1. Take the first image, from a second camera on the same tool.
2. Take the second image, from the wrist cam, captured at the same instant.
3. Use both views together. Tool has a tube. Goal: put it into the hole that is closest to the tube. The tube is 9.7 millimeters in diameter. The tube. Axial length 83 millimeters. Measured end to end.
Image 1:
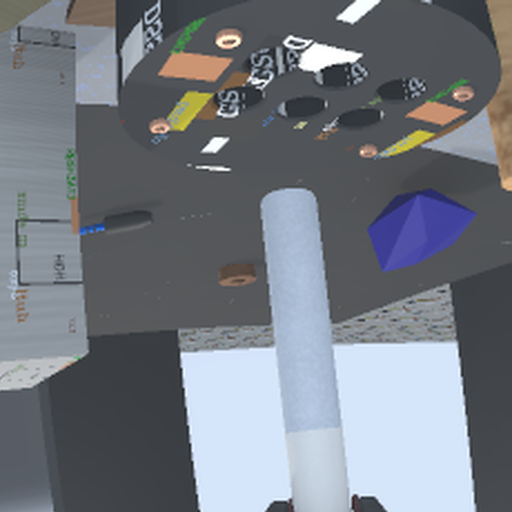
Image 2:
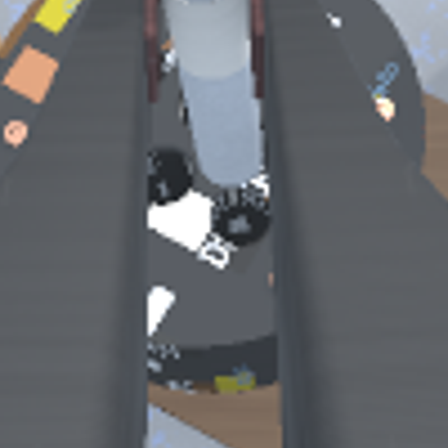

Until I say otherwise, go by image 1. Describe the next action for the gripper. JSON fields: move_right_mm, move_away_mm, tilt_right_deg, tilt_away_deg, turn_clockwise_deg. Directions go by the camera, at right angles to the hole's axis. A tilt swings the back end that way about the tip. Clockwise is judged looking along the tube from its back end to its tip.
{"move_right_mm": 0.3, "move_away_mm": -0.2, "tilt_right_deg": 0, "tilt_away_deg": 0, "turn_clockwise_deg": 0}
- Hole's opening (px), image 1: [274, 63]
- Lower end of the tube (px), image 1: [288, 197]
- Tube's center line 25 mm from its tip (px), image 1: [302, 333]
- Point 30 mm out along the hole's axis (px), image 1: [290, 204]
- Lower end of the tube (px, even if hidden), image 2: [231, 158]
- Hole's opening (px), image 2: [239, 216]
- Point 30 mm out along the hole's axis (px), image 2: [228, 156]
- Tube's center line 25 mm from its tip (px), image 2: [221, 95]
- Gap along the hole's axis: 28.5 mm
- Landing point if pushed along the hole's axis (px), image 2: [241, 214]
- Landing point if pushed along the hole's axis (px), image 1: [272, 64]

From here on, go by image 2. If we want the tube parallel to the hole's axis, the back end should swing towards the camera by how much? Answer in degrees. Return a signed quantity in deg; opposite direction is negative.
0
